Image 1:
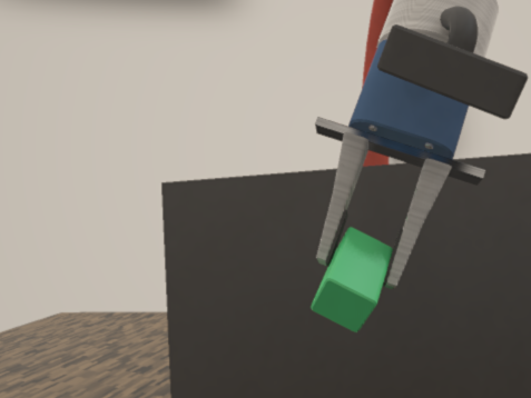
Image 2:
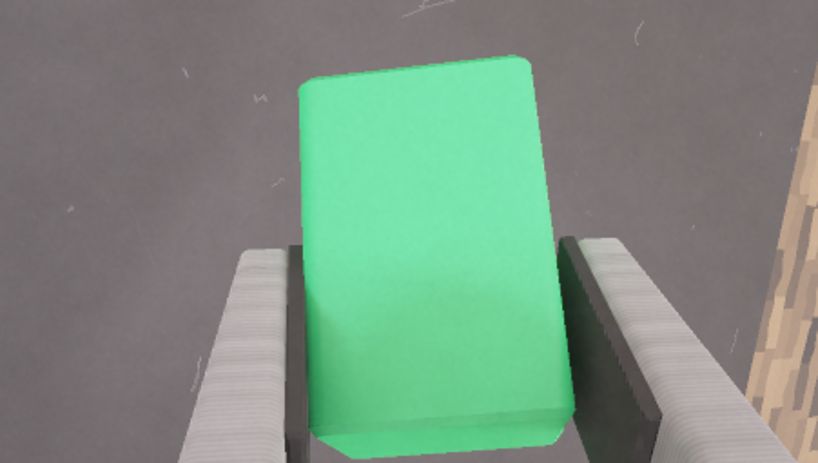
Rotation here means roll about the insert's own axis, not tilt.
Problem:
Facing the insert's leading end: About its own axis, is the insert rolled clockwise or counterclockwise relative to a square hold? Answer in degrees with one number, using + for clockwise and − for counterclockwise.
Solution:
10
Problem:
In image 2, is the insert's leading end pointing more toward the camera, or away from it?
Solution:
Away
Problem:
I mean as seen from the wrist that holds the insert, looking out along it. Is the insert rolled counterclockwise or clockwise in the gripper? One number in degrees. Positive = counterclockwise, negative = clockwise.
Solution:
10
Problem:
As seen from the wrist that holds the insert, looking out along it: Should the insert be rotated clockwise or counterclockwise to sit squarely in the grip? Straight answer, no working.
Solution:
Clockwise
